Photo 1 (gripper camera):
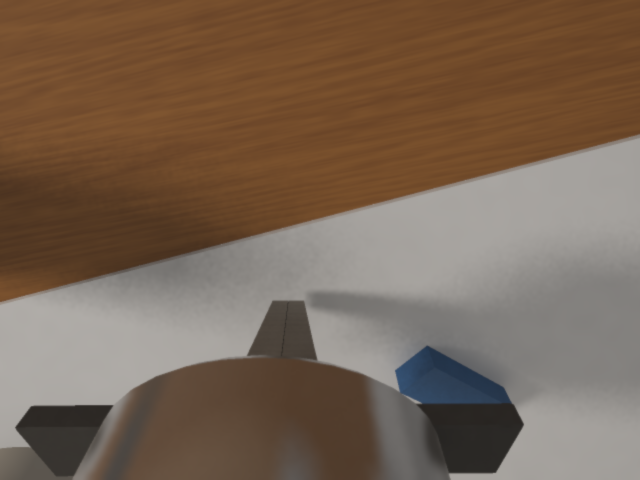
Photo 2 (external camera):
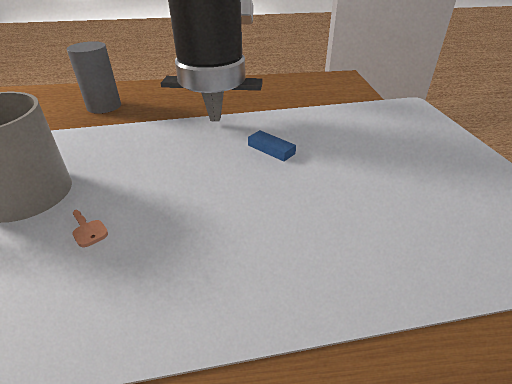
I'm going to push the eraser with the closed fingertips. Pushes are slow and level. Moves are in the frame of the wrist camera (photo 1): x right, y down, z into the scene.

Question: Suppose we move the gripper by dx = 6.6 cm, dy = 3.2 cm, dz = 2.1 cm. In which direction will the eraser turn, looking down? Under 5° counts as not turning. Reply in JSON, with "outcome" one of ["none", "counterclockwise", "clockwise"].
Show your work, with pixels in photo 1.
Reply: The push goes from (288, 308) to (446, 372).
In photo 1, it goes mostly right.
The center of mass is at (454, 389).
The push's line passes above the center of mass.
Pushing right, above the center of mass, turns it clockwise.
Answer: {"outcome": "clockwise"}

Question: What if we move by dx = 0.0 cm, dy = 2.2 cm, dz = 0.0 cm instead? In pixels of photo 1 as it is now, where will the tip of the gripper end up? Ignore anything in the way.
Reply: (288, 367)

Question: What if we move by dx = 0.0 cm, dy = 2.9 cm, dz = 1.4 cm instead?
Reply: (292, 372)
